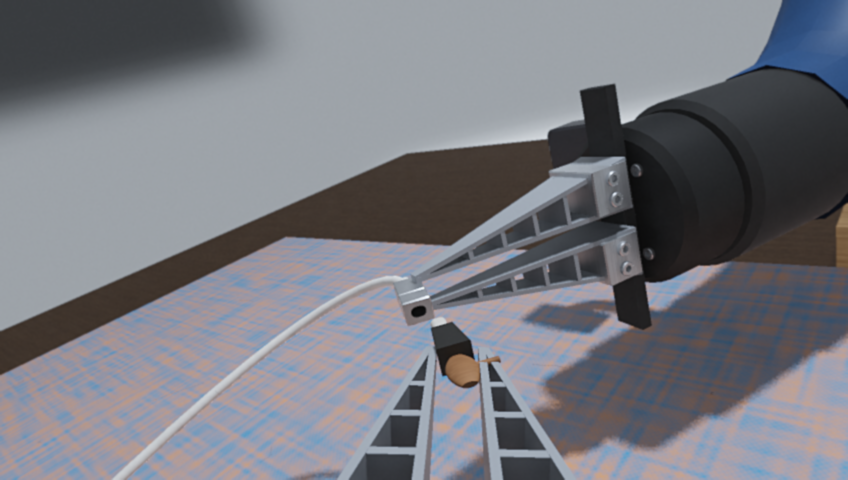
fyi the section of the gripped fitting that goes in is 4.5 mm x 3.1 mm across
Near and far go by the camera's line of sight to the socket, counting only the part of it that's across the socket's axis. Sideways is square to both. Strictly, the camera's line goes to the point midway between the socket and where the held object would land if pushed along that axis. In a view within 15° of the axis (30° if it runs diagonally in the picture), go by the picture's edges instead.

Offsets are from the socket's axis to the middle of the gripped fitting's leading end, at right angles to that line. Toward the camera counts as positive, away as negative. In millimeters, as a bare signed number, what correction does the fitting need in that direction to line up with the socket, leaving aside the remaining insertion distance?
-1.1
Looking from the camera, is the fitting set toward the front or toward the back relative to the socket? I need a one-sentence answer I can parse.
It is set toward the front.
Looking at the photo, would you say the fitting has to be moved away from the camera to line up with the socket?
Yes
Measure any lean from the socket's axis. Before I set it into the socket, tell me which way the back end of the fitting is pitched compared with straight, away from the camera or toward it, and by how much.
Away from the camera by 3°
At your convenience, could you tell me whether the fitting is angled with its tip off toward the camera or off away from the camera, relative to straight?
Toward
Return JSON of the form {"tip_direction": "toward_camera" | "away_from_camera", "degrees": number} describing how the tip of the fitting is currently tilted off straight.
{"tip_direction": "toward_camera", "degrees": 3}
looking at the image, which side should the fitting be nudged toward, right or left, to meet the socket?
left
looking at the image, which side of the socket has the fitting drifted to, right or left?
right
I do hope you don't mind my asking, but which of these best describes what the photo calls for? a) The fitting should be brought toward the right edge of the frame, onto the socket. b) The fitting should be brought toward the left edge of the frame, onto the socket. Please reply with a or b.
b
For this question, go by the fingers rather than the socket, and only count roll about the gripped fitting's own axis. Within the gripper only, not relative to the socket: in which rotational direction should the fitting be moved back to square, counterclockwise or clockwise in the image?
Clockwise
